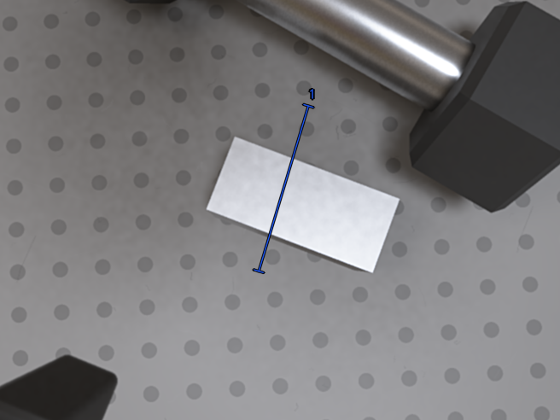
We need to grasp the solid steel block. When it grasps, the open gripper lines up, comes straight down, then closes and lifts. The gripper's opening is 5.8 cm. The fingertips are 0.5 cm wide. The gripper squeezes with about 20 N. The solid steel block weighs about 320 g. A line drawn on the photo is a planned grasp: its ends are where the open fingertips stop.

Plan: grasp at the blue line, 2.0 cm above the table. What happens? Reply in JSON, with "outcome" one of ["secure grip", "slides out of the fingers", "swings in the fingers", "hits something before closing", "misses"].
{"outcome": "secure grip"}
